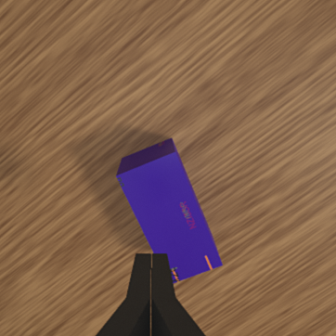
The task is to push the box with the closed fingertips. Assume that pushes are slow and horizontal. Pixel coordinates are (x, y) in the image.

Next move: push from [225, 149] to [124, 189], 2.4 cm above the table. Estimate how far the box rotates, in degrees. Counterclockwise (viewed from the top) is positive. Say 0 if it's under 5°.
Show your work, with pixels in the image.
In the image, it goes mostly left.
The center of mass is at [170, 209].
The push's line passes above the center of mass.
Pushing left, above the center of mass, turns it counterclockwise.
Answer: 53
